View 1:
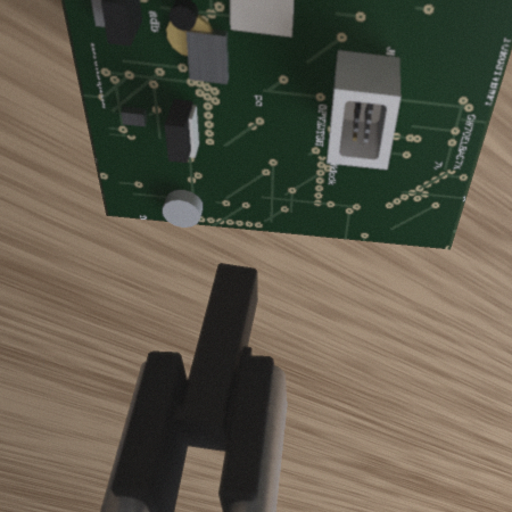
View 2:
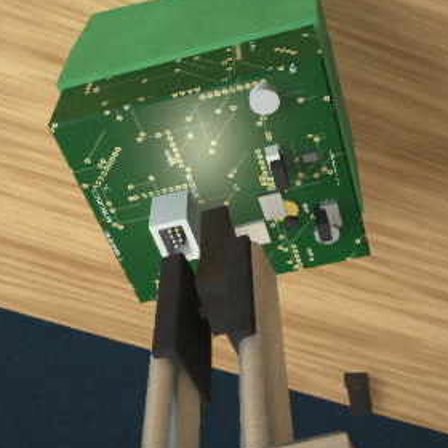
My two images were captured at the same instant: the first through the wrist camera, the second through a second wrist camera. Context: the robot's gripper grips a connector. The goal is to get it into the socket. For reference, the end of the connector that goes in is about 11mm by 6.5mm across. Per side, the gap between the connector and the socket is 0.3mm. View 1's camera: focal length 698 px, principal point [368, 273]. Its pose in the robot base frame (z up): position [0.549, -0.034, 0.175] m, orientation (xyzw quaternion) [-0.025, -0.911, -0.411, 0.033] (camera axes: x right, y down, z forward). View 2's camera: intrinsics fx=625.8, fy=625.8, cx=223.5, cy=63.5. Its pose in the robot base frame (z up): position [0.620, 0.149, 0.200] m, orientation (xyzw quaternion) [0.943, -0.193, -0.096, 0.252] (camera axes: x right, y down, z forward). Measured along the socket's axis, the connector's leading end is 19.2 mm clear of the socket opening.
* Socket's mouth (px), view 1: [362, 131]
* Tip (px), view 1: [239, 281]
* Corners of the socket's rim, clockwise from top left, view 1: [345, 100], [387, 105], [378, 160], [338, 155]
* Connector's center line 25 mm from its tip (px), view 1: [205, 422]
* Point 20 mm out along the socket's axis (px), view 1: [359, 211]
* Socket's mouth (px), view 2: [175, 242]
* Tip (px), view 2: [219, 227]
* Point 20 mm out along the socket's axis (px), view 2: [171, 301]
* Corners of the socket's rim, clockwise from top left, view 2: [157, 230], [181, 224], [194, 254], [170, 259]
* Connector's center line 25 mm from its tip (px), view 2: [221, 299]
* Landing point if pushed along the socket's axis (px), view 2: [219, 174]
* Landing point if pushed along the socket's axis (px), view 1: [253, 205]
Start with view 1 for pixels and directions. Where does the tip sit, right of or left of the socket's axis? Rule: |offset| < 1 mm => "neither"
Left
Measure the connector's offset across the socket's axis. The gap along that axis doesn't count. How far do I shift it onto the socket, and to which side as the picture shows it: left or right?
17.7 mm to the right
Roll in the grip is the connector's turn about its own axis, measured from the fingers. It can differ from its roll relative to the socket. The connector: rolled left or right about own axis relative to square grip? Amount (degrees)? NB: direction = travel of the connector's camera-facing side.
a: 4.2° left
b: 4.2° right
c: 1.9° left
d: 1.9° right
b
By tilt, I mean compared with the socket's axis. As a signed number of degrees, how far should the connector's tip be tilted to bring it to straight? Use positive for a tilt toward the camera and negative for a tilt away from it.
-10.9°
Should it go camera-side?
Yes.
